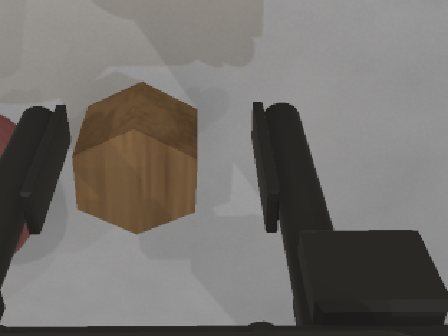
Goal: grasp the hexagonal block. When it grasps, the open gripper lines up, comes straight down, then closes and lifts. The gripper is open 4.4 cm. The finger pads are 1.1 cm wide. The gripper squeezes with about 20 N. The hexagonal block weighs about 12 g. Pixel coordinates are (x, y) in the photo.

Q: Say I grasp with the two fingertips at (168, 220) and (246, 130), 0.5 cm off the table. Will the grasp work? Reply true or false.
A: false
